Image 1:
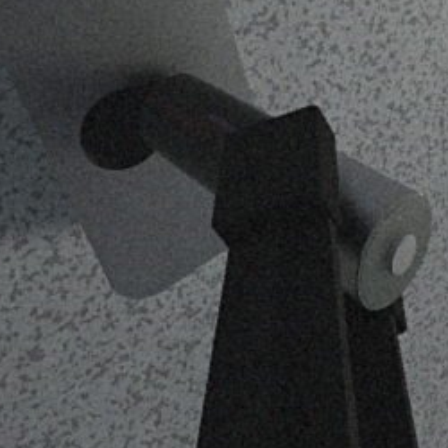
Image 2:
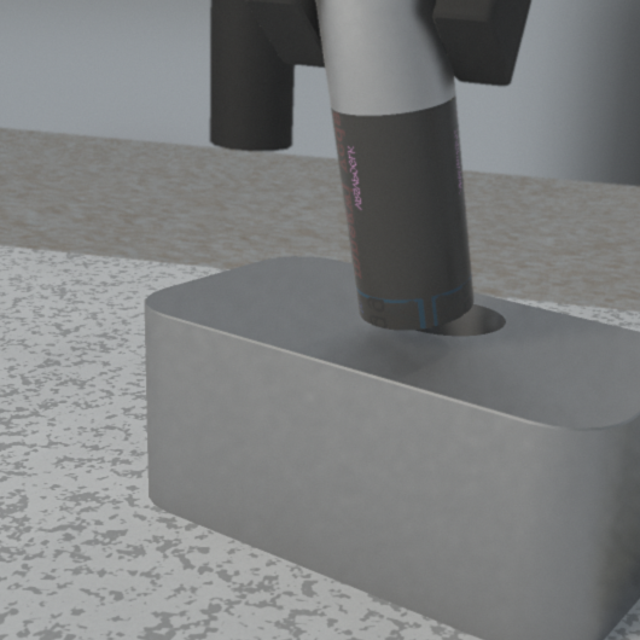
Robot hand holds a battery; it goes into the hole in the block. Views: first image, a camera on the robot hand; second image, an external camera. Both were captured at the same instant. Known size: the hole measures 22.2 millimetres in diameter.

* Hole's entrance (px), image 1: (124, 129)
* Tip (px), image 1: (175, 112)
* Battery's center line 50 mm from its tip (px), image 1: (315, 200)
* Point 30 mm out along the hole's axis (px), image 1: (166, 185)
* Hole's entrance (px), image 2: (448, 317)
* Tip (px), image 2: (416, 306)
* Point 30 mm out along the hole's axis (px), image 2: (459, 162)
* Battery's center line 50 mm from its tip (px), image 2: (384, 26)
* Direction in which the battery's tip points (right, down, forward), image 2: [0.09, 0.89, 0.44]
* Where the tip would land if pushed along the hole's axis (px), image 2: (415, 333)
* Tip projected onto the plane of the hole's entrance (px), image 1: (168, 105)
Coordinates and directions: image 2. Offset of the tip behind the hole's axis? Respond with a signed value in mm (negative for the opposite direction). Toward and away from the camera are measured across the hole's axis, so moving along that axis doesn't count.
-11
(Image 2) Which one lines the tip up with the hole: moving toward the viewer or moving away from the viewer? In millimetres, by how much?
Away, 11 mm
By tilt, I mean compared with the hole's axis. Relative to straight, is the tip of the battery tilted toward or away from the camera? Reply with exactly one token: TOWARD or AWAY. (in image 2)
AWAY
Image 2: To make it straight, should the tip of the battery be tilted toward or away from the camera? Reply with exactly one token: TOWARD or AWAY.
TOWARD
